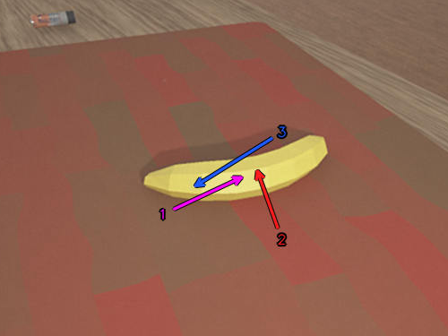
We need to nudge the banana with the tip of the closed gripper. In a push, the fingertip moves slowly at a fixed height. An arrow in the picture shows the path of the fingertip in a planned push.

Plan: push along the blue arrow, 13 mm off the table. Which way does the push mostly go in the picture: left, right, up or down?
left

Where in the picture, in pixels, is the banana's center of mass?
[254, 170]

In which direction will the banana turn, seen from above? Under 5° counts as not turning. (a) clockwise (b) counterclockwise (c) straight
b
